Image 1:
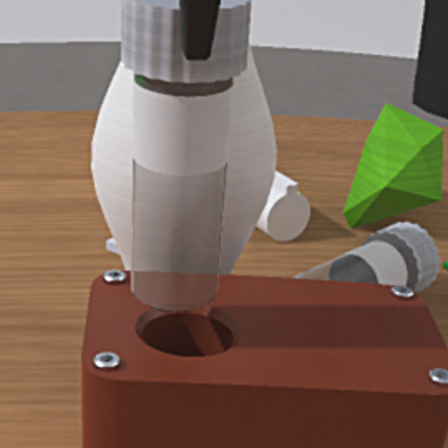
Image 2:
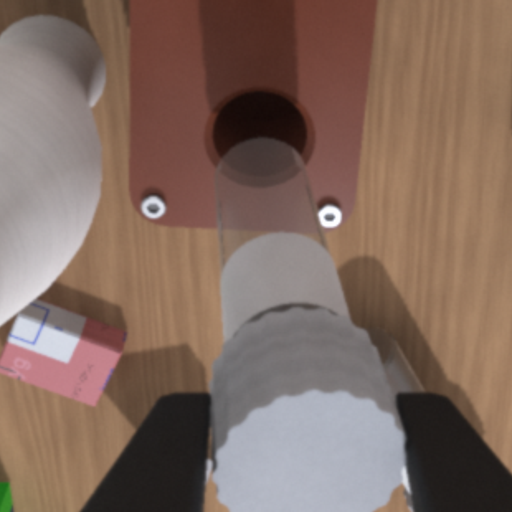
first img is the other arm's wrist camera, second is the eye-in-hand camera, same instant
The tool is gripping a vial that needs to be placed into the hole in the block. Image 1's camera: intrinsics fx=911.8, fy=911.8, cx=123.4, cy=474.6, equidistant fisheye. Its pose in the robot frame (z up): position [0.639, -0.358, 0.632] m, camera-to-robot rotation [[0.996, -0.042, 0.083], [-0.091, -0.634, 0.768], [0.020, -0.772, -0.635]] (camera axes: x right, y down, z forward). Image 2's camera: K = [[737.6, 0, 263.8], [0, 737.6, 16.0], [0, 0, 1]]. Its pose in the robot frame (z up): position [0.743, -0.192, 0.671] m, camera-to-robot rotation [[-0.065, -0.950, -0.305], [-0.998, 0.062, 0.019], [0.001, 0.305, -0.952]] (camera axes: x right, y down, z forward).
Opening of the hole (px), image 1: (188, 328)
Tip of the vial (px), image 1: (174, 290)
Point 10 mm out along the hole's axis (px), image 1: (191, 288)
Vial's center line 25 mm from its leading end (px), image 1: (178, 186)
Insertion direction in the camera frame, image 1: [-0.02, 0.77, 0.64]
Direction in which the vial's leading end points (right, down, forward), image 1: [-0.01, 0.71, 0.71]
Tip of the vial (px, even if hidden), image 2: (260, 177)
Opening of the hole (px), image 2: (259, 138)
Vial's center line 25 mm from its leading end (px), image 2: (274, 254)
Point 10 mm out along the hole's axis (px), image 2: (259, 161)
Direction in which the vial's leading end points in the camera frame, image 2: [-0.10, -0.32, 0.94]
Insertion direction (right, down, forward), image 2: [0.00, -0.31, 0.95]
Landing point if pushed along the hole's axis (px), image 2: (260, 153)
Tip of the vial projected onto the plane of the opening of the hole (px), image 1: (171, 328)

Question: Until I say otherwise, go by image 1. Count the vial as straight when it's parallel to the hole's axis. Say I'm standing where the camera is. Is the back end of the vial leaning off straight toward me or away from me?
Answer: Toward

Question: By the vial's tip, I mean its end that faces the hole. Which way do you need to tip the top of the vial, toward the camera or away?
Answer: away

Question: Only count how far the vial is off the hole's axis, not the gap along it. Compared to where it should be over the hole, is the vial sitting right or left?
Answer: left

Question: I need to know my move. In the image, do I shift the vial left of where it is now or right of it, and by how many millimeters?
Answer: Right of it, 3.6 mm

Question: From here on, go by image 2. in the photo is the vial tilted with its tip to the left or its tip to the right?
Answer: left

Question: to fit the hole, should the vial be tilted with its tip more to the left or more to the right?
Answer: right
